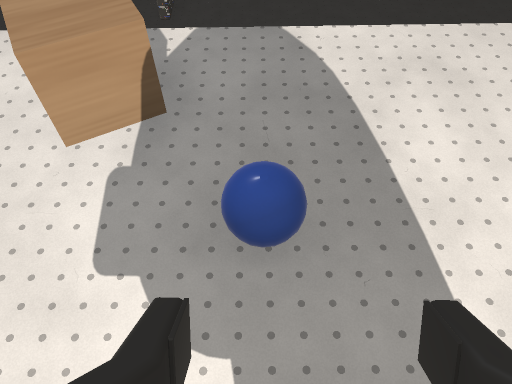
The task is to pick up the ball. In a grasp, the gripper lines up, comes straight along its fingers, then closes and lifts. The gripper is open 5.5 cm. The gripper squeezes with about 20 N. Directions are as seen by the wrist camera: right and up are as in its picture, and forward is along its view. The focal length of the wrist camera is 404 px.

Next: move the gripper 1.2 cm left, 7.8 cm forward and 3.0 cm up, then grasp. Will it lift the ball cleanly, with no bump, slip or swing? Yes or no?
Yes

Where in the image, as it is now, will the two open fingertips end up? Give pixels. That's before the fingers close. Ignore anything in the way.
(192, 197) and (319, 198)

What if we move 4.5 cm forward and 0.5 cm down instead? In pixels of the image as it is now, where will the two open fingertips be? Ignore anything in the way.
(210, 299) and (368, 300)

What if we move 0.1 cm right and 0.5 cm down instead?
(194, 347) and (424, 350)

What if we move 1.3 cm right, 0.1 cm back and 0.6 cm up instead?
(243, 305) and (474, 307)

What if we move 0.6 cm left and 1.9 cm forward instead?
(179, 305) and (370, 307)

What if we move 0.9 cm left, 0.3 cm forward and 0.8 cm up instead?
(156, 293) and (378, 295)

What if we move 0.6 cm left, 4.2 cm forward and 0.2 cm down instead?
(192, 293) and (353, 295)
